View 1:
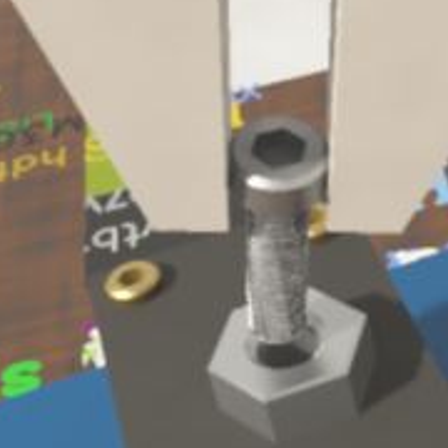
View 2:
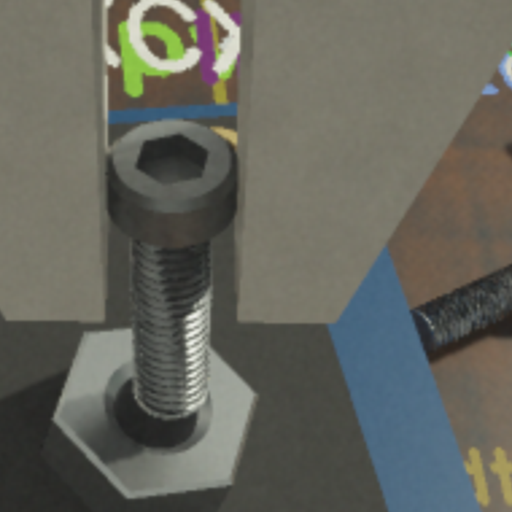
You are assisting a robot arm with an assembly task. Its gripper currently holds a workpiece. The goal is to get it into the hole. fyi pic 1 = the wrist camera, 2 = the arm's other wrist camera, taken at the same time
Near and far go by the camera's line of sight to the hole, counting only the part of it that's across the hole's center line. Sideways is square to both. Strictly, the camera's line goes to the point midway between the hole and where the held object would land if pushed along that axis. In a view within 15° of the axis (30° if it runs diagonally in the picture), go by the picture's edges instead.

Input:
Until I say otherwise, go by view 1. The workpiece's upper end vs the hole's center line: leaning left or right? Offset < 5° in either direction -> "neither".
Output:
right
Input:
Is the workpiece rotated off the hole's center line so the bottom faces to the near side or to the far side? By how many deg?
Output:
13° to the far side
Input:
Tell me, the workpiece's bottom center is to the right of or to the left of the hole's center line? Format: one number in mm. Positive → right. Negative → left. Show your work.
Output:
Bottom at (277, 322), hole at (286, 338)
Gap along the axis ≈ 2.3 mm
Pushed straight in, it lands at (282, 339)
Its miss has a component of 4.0 px left
Scale that way ≈ 9.77 px/mm
Offset = 4.0 / 9.77 = 0.4 mm
Final answer: -0.4
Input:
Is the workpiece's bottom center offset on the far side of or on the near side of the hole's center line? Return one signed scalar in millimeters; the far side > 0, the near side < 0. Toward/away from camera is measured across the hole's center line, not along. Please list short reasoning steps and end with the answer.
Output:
View 1: bottom at (277, 322), hole at (286, 338)
View 2: bottom at (170, 391), hole at (158, 404)
Let g be the gap along the axis, d the offset away from view 1's camera, and s the offset to the right in view 1
s ≈ -0.4 mm
In view 1 it looks 1.9 mm out along the axis: 0.76 g + 0.65 d = 1.9
In view 2 it looks 1.3 mm out along the axis: 0.52 g - 0.73 d - 0.45 s = 1.3
Solving: g = 2.4 mm, d = 0.2 mm
Final answer: 0.2
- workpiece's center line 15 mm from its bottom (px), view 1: (278, 222)
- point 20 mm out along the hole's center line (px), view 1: (241, 183)
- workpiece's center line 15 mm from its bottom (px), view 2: (171, 258)
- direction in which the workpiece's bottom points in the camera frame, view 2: [-0.01, 0.70, 0.71]
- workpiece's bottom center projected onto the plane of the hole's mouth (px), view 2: (163, 405)
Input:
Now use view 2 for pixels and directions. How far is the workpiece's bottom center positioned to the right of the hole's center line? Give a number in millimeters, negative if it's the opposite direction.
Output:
0.4
